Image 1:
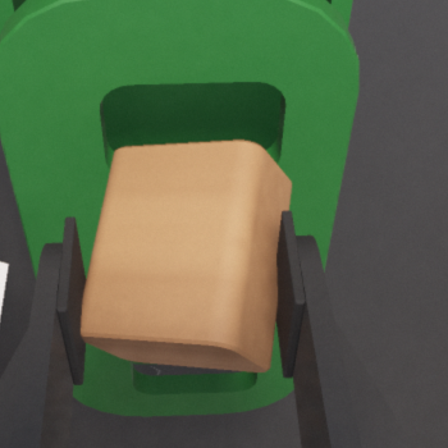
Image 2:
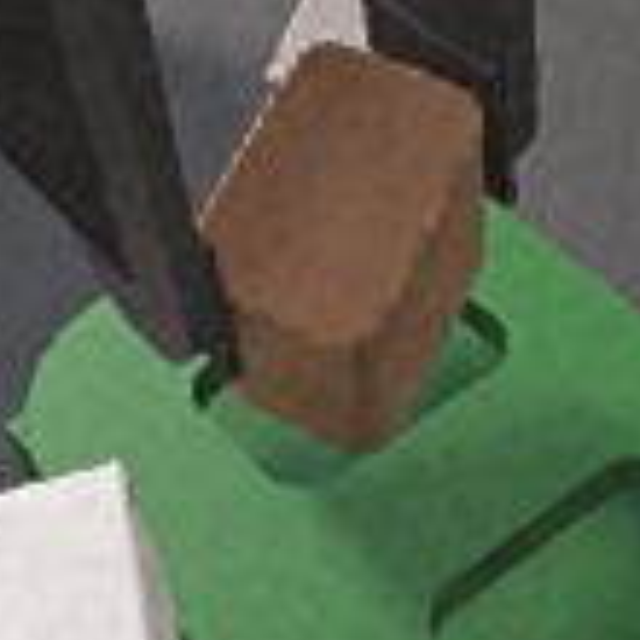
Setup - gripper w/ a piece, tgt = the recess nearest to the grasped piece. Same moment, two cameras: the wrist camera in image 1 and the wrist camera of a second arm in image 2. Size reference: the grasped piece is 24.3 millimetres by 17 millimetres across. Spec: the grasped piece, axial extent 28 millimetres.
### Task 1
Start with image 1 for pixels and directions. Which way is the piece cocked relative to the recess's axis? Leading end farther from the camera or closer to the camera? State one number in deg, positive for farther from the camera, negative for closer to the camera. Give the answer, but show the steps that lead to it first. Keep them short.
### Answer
If it were straight, the piece would be seen about 47° from end-on
It's seen about 67° from end-on
Its rear end leans 67 - 47 = 20° farther from the camera, so its leading end points closer to the camera
Answer: -20
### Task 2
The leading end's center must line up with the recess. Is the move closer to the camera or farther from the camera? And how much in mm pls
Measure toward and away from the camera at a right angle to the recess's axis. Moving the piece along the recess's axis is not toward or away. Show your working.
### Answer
Image 1: leading end at [203, 166], recess at [193, 134]
Image 2: leading end at [358, 317], recess at [349, 363]
Let g be the gap along the axis, d the offset away from image 1's camera, and s the offset to the right in image 1
s ≈ 1.3 mm
In image 1 it looks 5.0 mm out along the axis: 0.7 g + 0.71 d - 0.01 s = 5.0
In image 2 it looks 4.1 mm out along the axis: 0.69 g - 0.62 d + 0.37 s = 4.1
Solving: g = 6.1 mm, d = 1.0 mm
Answer: Closer, 1.0 mm
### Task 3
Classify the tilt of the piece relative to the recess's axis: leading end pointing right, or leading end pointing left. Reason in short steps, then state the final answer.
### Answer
Leading end at [203, 166]
20 mm back along its center line: [181, 295]
If it were straight, that would be at [209, 275]
The difference has a component of 29.7 px left
At about 7.28 px/mm, that's 29.7 / 7.28 = 4.1 mm
Its rear end leans asin(4.1 / 20) = 12° that way, so its leading end points right
Answer: Right
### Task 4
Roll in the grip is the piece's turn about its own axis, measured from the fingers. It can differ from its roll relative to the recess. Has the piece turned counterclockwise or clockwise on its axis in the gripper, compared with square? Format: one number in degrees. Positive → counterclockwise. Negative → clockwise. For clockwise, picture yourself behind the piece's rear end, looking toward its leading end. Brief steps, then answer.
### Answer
Across its leading end, its midline runs from [137, 169] to [276, 163]
Square in the fingers, that would run from [127, 155] to [280, 178]
So it's rolled about 26° counterclockwise
Answer: +26
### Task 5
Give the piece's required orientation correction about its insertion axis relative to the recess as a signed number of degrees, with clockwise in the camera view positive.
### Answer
24°
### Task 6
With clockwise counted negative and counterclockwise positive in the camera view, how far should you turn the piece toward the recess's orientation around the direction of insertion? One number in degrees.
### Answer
-24°
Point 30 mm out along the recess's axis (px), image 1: [201, 296]
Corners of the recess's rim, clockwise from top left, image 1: [96, 85], [288, 80], [278, 176], [108, 181]
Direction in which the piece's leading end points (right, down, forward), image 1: [0.16, -0.90, 0.40]
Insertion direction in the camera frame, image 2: [0.00, 0.61, 0.79]
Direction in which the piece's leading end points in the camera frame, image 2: [-0.10, 0.26, 0.96]
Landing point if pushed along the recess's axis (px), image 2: [366, 362]
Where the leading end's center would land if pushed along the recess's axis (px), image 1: [201, 138]
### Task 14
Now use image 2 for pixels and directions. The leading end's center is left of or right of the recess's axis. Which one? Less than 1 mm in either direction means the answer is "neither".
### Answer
Right
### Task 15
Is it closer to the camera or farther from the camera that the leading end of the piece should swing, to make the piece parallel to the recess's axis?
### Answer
Closer
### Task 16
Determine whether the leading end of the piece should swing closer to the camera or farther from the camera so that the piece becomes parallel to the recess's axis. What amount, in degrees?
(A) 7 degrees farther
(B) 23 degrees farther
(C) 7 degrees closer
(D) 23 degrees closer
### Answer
D
